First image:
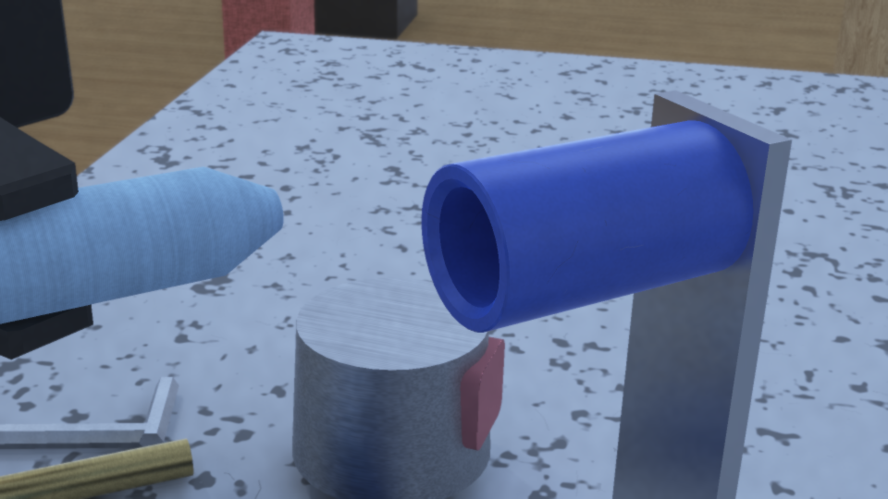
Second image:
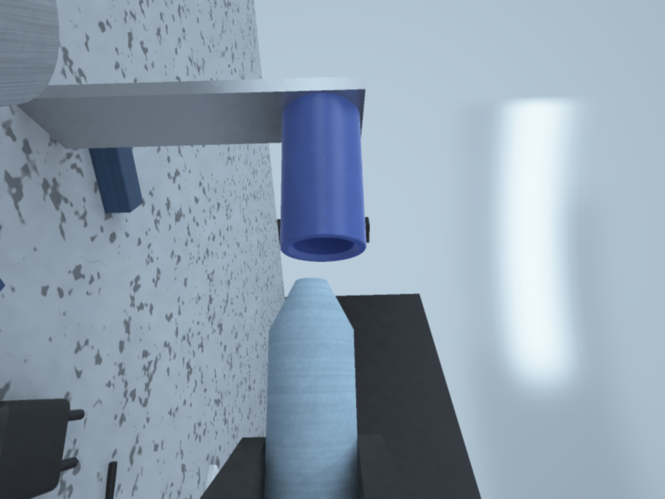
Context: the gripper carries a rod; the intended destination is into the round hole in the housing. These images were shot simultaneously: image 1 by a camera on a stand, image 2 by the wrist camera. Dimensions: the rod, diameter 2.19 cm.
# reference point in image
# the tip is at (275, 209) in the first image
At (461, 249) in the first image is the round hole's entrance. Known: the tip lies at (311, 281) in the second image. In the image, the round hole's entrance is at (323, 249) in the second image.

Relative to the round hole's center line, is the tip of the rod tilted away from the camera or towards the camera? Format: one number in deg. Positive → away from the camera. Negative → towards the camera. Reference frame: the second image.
0
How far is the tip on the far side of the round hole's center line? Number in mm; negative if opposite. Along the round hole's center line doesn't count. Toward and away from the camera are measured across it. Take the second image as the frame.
-37.5
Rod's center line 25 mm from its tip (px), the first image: (153, 232)
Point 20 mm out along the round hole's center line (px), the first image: (364, 270)
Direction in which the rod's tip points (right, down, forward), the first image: [0.87, -0.19, 0.46]
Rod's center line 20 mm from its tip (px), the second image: (311, 357)
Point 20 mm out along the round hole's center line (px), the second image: (324, 303)
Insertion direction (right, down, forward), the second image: [-0.02, -0.95, 0.31]
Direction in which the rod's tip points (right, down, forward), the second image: [-0.02, -0.95, 0.31]
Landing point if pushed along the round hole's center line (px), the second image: (310, 208)
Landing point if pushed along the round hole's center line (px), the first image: (370, 191)
